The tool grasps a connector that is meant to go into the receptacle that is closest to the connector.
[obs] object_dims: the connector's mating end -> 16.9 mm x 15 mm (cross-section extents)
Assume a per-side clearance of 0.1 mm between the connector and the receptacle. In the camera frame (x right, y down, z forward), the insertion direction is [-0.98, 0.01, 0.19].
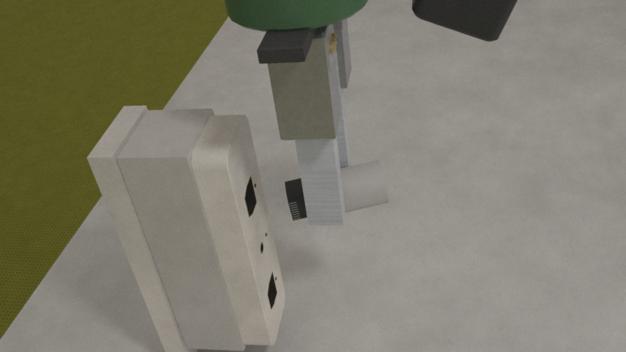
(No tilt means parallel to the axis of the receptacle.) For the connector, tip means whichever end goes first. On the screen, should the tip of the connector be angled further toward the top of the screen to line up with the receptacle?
Yes
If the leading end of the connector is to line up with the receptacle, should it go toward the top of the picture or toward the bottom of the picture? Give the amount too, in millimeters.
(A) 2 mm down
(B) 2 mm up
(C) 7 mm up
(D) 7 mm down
B
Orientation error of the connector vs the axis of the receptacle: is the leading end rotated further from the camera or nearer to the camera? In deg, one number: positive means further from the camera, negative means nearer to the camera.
-9
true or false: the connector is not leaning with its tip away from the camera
true
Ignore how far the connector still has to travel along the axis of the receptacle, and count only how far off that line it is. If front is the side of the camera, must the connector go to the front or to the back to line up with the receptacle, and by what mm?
To the front, 11 mm.
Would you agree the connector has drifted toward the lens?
No
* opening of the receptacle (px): (250, 198)
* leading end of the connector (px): (289, 203)
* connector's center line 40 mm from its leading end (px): (365, 185)
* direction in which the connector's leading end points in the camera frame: [-0.97, 0.23, 0.02]
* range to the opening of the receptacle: 32.9 cm
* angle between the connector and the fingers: 85°
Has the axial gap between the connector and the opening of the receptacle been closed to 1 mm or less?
no
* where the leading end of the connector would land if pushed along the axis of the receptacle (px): (256, 203)
